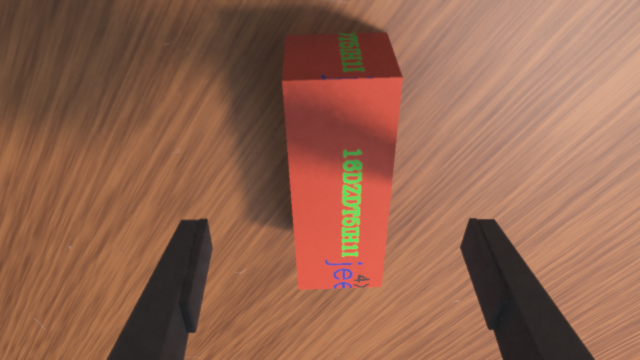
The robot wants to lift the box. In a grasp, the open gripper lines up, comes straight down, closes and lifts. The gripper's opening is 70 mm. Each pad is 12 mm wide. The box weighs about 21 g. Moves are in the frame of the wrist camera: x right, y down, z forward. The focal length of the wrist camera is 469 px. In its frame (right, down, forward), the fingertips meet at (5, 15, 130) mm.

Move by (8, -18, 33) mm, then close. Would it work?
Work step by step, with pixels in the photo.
Open fingertips: (257, 170) and (458, 170)
Their height above the table: 14 mm
Way in: clear.
The fingers overlap it by 16 mm from their tips.
Width at the pads: 31 mm
Once gripped, the pads press on it head-on.
Weight: about 21 g
Center of mass: (338, 173), 1 mm horizontally from the middle of where it's gripped
The pads can hold that.
Answer: Yes
